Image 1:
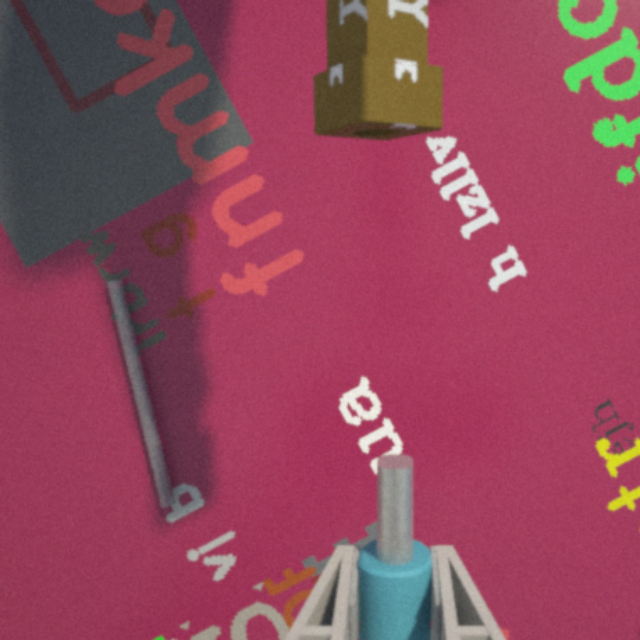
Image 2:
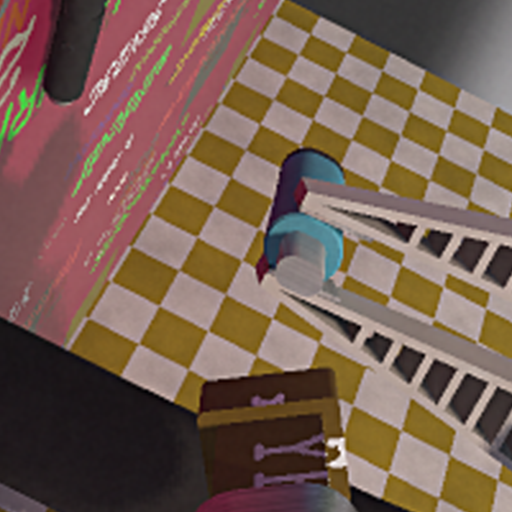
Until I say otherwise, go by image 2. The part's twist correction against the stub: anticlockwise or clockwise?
The twist correction is clockwise.

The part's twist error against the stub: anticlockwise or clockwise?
The twist error is anticlockwise.

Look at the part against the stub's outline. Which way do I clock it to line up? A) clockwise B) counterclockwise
A

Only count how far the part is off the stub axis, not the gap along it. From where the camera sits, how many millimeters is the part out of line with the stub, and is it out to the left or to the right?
1 mm, to the left

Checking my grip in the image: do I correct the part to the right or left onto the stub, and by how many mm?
Right, 1 mm

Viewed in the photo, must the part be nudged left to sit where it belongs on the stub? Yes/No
No

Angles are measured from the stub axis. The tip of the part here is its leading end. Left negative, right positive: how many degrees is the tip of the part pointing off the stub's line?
-4°

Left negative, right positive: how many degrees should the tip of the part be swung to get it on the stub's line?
4°

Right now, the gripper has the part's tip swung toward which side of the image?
Left

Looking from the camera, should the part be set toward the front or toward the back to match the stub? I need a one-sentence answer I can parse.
It should be set toward the front.
